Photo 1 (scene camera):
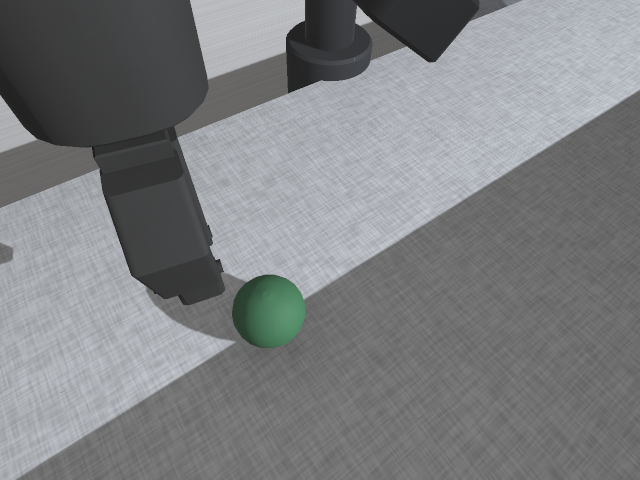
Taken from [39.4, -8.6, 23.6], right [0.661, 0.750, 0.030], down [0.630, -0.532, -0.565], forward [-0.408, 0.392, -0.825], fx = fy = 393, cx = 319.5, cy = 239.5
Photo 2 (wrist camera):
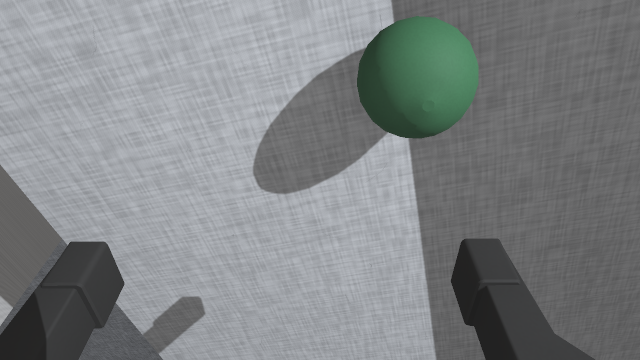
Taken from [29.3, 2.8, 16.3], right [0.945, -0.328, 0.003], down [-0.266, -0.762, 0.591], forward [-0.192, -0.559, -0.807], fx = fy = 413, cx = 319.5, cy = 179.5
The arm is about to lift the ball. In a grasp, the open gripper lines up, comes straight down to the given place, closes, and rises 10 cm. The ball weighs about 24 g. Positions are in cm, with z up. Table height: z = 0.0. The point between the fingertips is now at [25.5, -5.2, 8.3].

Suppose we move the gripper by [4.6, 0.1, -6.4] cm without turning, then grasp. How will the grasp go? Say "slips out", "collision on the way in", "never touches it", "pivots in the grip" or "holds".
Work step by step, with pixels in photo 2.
Open fingertips: [284, 109] and [532, 106]
Their height above the table: 2.0 cm
Way in: clear.
The fingers overlap it by 2.2 cm from their tips.
Width at the pads: 4.1 cm
Once gripped, the pads press on it about 10° from head-on.
Weight: about 24 g
Center of mass: [415, 79], 1.2 cm horizontally from the middle of where it's gripped
The pads can hold that.
Answer: holds
